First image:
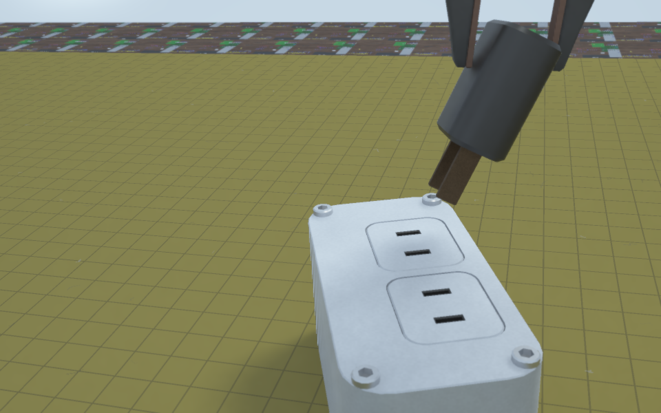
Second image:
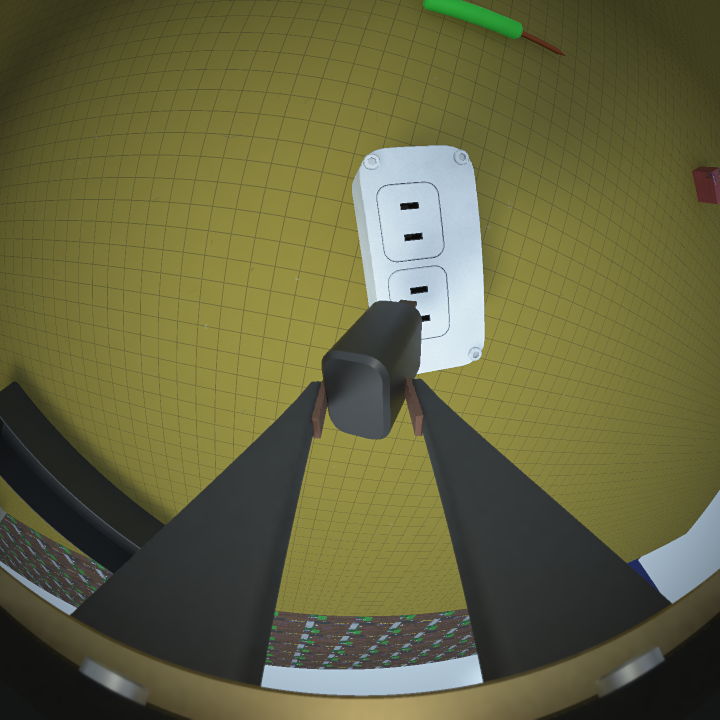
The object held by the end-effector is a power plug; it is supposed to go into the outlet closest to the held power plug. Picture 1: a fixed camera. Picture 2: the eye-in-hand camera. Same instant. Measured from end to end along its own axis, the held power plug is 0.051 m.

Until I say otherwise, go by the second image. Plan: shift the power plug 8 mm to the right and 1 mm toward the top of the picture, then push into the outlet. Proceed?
No. Tilt the power plug's rear end 27.5° to the right and 9.6° toward the top of the picture, pivoting on its tip. Roll it 6.1° anticlockwise, as seen from its rear end. Then make that move, and guide it straight in.
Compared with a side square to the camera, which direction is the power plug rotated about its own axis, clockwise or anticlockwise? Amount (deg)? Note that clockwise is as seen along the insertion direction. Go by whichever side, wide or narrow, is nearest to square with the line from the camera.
28.7° anticlockwise
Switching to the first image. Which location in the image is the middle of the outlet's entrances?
[412, 242]
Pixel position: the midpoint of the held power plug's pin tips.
[441, 195]
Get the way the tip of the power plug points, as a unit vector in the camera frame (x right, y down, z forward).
[-0.42, 0.88, 0.24]
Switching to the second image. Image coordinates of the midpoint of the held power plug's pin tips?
[408, 317]
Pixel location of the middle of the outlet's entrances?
[420, 304]
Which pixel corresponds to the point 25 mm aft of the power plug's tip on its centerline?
[387, 350]
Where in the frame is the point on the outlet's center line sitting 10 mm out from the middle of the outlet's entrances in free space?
[427, 310]
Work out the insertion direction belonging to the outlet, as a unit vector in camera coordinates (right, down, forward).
[-0.09, -0.40, 0.91]
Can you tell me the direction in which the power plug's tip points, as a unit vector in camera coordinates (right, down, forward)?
[0.38, -0.51, 0.77]
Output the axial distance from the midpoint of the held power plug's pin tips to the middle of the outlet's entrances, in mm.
15
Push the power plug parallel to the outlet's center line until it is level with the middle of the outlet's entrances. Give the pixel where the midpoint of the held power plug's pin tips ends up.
[400, 307]
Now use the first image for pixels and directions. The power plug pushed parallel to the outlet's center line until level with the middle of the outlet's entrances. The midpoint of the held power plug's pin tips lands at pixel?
[440, 239]
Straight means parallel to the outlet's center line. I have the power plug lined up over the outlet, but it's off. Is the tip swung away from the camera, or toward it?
Toward the camera.
